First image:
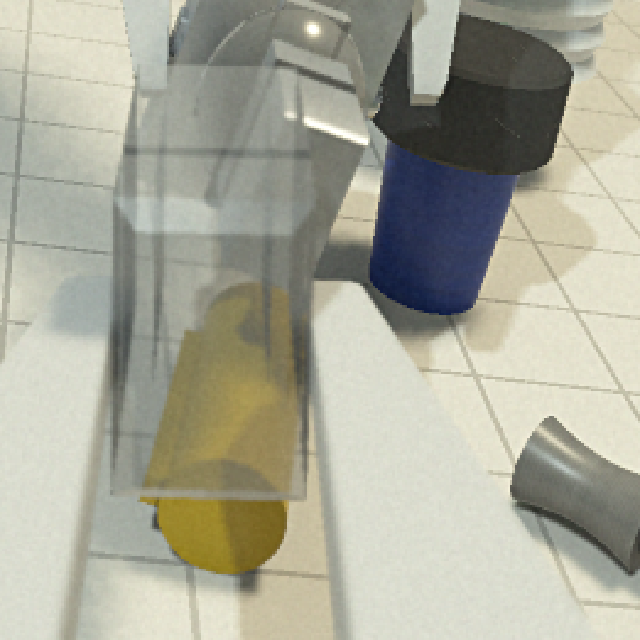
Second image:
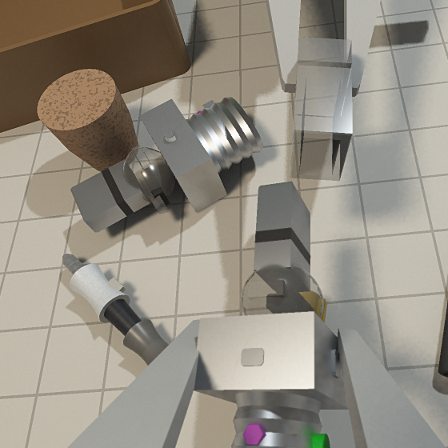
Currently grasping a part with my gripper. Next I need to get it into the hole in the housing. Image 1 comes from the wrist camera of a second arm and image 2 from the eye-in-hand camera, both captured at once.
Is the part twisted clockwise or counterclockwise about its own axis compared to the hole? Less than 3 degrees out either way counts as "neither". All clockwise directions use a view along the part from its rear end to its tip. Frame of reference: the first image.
Counterclockwise
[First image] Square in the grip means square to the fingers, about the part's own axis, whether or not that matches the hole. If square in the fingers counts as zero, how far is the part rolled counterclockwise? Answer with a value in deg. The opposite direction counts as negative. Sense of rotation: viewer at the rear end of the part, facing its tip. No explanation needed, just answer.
19
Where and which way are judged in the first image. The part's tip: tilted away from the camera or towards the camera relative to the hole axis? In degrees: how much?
Away, 1 degree
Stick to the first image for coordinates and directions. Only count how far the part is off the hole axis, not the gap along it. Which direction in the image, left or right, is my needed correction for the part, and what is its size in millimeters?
Left, 7.8 mm
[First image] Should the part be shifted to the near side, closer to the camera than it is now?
Yes
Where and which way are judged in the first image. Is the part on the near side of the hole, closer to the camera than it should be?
No
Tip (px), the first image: [295, 206]
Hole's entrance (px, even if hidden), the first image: [214, 185]
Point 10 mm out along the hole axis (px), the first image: [215, 148]
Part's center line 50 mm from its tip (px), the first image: [269, 51]
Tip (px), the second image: [285, 199]
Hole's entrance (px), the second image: [318, 158]
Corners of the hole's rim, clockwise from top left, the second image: [303, 137], [340, 140], [331, 176], [299, 174]
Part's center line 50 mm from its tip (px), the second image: [280, 390]
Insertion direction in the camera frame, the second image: [0.06, -0.90, 0.44]
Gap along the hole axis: 10.0 mm
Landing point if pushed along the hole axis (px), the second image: [287, 168]
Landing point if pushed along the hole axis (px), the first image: [300, 247]
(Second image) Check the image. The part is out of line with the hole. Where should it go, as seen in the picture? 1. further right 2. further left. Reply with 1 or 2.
1
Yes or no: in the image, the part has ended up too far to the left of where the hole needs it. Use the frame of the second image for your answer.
Yes
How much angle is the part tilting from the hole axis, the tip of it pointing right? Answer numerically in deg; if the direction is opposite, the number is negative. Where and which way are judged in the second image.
-2
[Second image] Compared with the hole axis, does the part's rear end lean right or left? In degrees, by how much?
Right, 2 degrees
